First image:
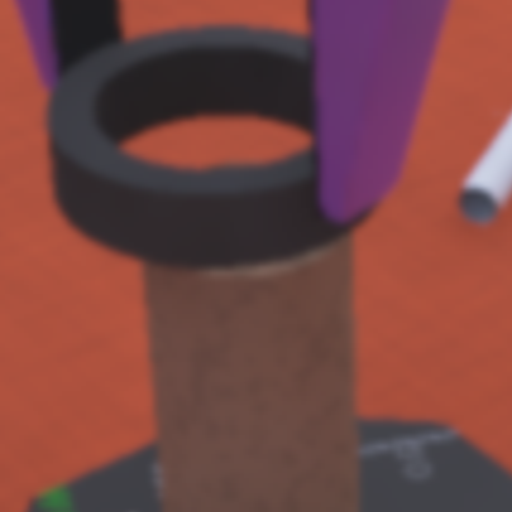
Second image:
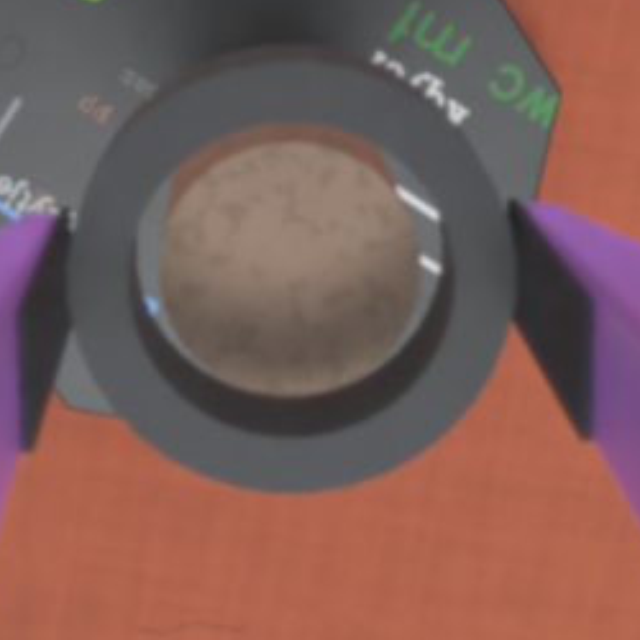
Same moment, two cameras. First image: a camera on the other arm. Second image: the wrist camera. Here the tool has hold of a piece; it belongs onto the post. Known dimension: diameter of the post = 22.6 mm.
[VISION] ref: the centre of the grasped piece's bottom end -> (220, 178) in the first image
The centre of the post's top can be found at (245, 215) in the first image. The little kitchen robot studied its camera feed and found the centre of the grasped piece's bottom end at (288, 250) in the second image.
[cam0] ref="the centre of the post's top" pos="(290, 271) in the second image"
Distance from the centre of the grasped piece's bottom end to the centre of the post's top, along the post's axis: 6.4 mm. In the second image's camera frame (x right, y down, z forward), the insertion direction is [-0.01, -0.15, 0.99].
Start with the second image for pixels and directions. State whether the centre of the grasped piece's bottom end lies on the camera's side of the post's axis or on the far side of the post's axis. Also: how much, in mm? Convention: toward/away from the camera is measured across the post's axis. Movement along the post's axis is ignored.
camera's side, 3.7 mm
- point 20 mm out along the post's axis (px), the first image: (236, 43)
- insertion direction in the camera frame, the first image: [0.01, 0.84, 0.55]
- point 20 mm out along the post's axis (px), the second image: (301, 351)
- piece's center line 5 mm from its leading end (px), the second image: (290, 268)
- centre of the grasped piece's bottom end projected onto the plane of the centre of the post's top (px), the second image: (285, 229)
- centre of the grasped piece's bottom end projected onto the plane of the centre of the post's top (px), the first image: (223, 231)

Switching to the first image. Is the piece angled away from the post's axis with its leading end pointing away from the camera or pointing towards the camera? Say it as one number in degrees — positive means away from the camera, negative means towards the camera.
0
